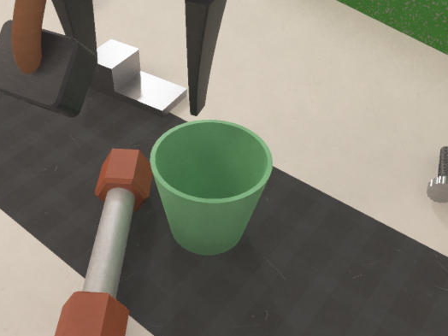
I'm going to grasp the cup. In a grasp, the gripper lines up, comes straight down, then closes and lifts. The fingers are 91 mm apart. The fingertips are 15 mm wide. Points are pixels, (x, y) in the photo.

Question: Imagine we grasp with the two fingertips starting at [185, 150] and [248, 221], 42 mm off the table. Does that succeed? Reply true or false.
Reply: false
